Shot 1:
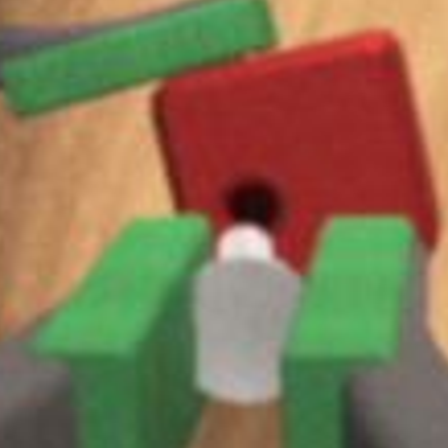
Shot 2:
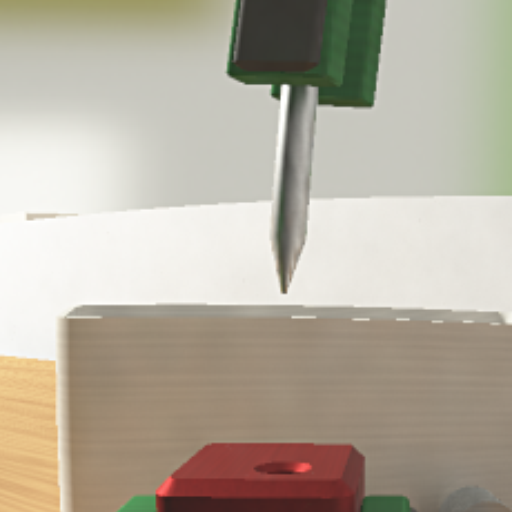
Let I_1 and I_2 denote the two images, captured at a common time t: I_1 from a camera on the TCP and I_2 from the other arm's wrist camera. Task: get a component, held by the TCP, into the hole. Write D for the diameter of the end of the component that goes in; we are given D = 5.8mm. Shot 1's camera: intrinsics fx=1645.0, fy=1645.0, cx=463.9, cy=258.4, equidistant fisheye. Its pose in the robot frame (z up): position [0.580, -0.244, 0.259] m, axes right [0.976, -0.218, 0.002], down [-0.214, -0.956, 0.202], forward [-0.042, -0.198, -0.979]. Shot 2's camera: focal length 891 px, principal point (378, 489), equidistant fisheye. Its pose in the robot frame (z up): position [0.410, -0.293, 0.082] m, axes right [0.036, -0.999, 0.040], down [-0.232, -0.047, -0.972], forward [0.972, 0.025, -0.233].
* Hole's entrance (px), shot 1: (250, 210)
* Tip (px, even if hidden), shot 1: (244, 239)
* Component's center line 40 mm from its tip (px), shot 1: (245, 322)
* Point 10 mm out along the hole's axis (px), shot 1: (239, 222)
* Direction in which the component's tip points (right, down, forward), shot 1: [-0.13, -0.19, 0.97]
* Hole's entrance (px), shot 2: (282, 467)
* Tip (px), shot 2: (283, 293)
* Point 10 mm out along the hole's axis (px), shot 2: (281, 404)
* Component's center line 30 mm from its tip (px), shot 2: (298, 110)
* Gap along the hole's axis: 27 mm
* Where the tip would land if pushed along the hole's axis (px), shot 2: (286, 463)
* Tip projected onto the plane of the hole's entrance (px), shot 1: (275, 206)
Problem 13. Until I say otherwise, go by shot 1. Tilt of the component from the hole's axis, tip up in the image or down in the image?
Up
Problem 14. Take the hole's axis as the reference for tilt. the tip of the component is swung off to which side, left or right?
left
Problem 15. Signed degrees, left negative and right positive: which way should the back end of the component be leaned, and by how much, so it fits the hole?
-8°
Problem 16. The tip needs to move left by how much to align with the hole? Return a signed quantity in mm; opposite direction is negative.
3
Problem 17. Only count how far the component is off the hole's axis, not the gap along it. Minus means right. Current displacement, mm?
-3 mm
